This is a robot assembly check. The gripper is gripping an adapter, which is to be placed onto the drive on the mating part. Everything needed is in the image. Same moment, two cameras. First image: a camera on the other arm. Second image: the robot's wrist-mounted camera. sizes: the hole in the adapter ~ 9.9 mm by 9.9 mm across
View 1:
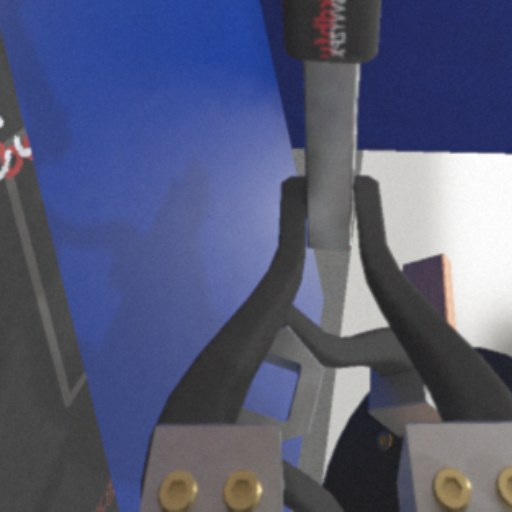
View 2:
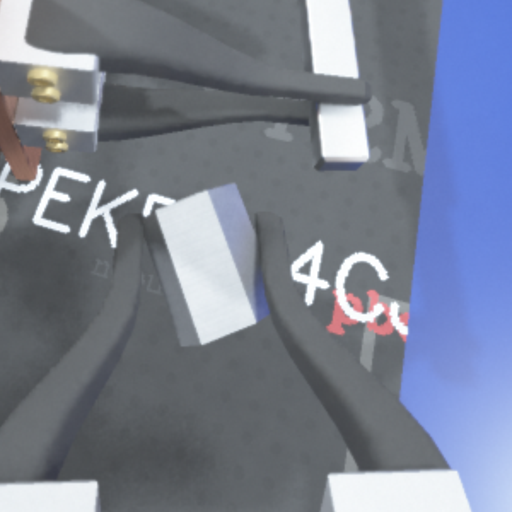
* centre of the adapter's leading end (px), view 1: [270, 384]
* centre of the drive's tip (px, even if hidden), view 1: [330, 233]
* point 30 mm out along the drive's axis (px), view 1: [329, 305]
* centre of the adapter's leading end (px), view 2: [186, 201]
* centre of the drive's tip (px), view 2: [341, 166]
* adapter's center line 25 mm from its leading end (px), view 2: [231, 325]
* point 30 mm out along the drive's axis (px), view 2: [360, 332]
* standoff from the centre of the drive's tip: 5 mm
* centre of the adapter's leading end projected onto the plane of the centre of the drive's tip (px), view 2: [186, 177]
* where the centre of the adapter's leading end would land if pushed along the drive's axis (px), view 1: [269, 372]

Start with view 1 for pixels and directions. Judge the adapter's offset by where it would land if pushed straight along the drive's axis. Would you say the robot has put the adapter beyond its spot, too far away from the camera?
No

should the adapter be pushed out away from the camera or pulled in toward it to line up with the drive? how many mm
pushed out away from the camera, 29 mm

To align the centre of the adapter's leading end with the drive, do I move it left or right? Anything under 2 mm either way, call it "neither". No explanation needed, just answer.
right

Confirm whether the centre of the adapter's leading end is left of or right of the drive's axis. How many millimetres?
left, 13 mm

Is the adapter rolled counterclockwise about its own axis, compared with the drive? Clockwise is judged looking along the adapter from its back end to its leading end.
yes

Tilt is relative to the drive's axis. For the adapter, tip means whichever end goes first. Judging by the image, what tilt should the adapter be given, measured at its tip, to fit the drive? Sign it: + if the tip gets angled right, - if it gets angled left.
-3°

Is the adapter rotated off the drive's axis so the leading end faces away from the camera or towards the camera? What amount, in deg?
towards, 21°

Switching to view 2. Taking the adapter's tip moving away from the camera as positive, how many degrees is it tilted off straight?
-9°

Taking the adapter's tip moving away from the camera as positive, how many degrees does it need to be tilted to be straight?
9°
